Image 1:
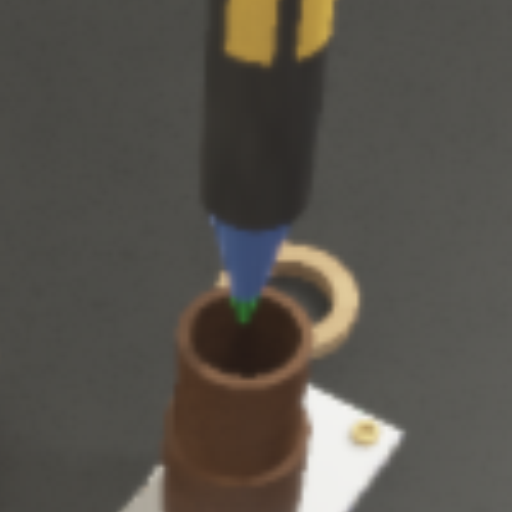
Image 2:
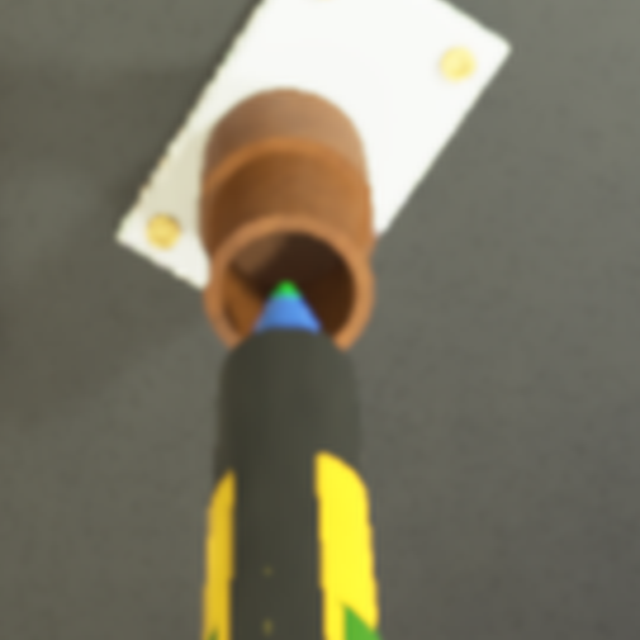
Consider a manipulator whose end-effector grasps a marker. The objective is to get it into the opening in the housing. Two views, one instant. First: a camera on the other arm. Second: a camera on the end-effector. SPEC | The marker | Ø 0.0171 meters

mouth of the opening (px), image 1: (245, 334)
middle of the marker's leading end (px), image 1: (243, 318)
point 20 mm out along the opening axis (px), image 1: (252, 250)
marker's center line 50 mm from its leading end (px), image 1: (264, 82)
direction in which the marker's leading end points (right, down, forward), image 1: [0.03, 0.55, 0.83]
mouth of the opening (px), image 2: (288, 294)
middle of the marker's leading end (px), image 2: (285, 290)
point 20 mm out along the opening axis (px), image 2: (290, 358)
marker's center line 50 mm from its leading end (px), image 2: (289, 471)
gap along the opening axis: 2.2 mm
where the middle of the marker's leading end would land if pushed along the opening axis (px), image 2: (285, 283)
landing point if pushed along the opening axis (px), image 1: (242, 327)
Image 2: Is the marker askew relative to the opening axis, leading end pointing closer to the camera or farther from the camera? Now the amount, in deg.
0°
